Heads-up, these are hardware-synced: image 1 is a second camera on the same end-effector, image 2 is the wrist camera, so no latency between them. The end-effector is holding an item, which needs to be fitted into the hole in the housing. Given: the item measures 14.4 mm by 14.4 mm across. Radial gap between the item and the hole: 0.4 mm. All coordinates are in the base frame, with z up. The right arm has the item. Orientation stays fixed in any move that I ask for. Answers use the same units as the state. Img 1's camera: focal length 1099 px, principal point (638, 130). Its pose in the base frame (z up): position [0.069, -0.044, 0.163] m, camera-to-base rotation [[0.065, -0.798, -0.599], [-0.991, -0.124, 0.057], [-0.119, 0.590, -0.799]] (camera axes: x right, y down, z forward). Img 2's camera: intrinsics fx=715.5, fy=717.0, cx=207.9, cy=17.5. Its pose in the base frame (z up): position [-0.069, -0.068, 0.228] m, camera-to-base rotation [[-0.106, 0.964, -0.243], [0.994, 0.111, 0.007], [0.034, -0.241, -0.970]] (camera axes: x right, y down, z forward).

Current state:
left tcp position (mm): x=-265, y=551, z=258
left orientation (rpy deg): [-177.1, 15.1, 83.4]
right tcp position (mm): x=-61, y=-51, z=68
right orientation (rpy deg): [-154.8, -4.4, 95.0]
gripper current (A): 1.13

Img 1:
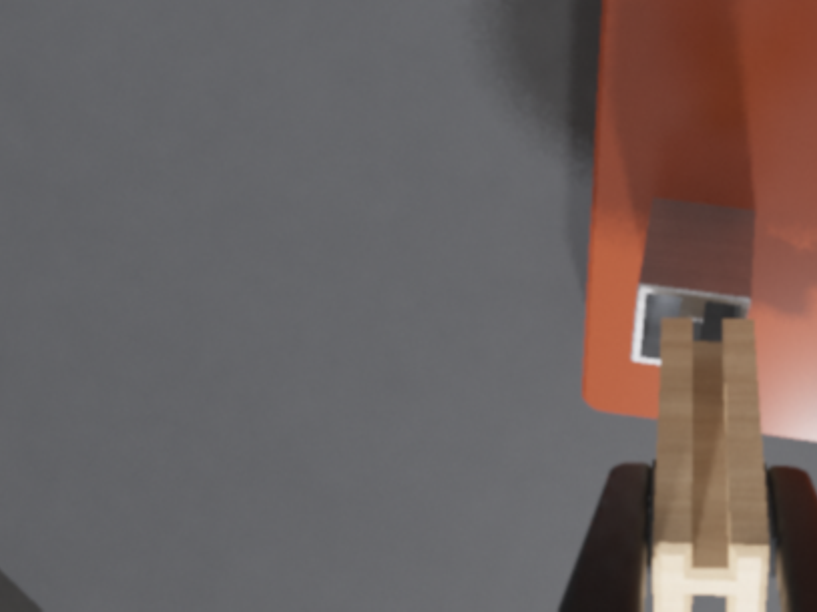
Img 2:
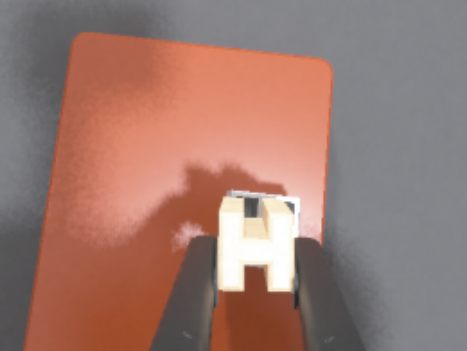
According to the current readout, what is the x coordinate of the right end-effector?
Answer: -61 mm
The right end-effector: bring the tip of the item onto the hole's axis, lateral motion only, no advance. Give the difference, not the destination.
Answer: x=0, y=3, z=0
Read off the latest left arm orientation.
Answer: [-177.1, 15.1, 83.4]
